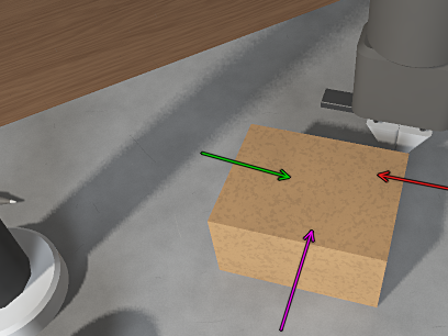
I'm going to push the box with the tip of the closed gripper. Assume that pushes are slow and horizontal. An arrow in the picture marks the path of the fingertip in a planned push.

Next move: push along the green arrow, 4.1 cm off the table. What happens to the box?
It slides, and turns clockwise by about 10° (seen from above).
